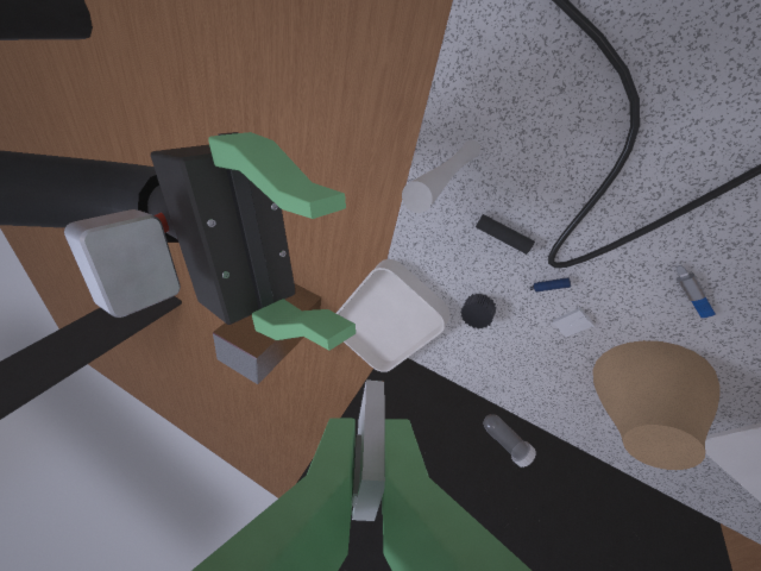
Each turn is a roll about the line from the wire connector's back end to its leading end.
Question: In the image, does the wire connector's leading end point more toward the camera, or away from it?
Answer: away
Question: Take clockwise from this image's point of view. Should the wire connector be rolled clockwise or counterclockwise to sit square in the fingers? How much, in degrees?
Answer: counterclockwise, 6°
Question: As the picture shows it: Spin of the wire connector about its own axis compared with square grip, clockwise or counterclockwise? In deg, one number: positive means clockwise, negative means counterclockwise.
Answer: +6
